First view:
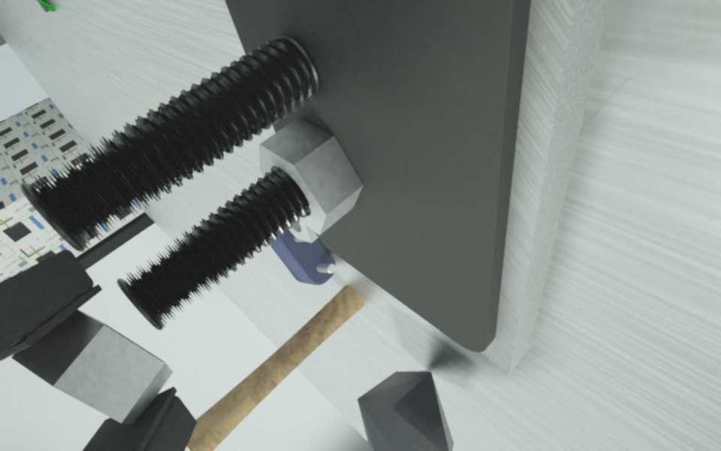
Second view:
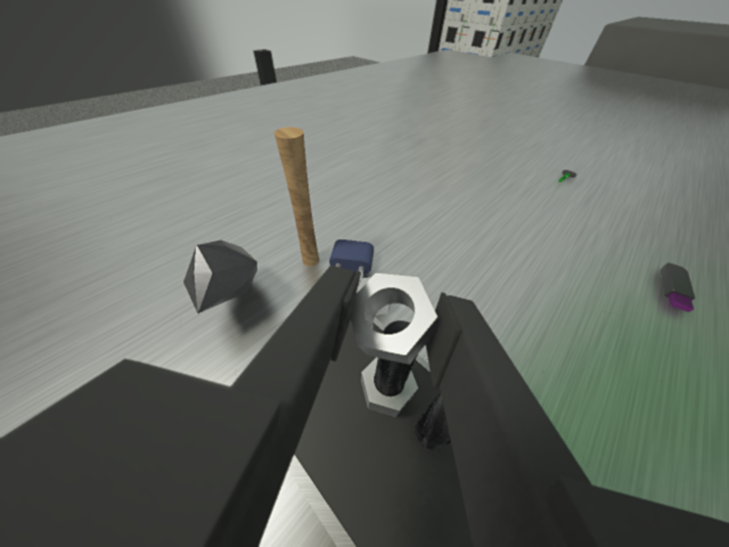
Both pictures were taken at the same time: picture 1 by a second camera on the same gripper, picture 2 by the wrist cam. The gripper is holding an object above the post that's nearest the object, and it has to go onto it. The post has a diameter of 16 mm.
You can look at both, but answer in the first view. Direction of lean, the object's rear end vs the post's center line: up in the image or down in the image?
Down
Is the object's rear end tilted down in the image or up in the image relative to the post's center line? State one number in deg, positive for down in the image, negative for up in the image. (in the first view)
+15
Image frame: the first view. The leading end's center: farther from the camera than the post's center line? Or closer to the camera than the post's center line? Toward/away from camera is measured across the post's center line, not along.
Farther
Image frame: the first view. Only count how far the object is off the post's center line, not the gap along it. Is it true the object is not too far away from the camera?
No
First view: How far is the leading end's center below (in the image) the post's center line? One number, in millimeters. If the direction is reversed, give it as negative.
+3.6
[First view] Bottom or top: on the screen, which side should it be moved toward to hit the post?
top
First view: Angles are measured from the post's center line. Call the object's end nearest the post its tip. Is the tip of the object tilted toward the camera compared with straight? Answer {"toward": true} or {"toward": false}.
{"toward": false}
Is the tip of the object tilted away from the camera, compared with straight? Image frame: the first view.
Yes
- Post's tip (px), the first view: (138, 306)
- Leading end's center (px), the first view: (121, 338)
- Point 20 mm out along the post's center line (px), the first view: (55, 368)
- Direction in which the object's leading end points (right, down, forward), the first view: [0.45, -0.76, 0.48]
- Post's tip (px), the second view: (402, 337)
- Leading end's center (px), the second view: (395, 324)
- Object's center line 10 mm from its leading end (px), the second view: (390, 314)
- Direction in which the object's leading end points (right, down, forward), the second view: [0.23, 0.50, 0.83]
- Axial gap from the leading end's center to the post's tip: 7.0 mm
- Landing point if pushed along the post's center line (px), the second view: (392, 333)
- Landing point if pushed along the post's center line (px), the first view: (148, 317)
